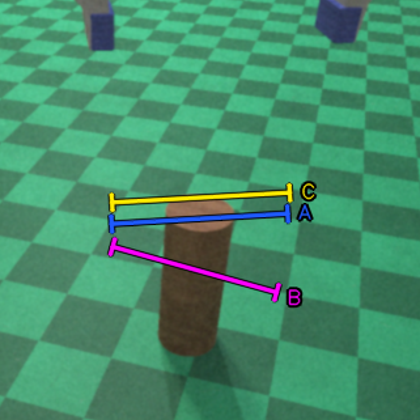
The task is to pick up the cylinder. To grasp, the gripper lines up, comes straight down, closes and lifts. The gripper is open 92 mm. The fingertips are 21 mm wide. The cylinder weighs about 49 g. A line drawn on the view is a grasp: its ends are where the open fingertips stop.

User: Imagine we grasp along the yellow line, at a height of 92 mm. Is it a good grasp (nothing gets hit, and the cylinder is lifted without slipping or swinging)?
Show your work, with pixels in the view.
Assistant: Open fingertips: [112, 202] and [289, 192]
Way in: clear.
Between the pads: nothing. They close 5 mm short of it.
Answer: No
